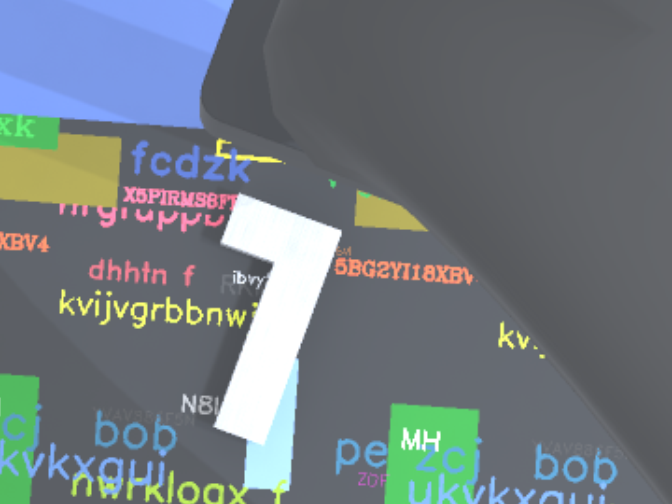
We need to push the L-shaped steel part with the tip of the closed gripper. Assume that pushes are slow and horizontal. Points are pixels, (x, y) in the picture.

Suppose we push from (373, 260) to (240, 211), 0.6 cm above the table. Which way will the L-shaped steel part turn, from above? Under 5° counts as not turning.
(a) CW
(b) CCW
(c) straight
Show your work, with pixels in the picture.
In the picture, it goes mostly left.
The center of mass is at (273, 309).
The push's line passes above the center of mass.
Pushing left, above the center of mass, turns it counterclockwise.
Answer: b
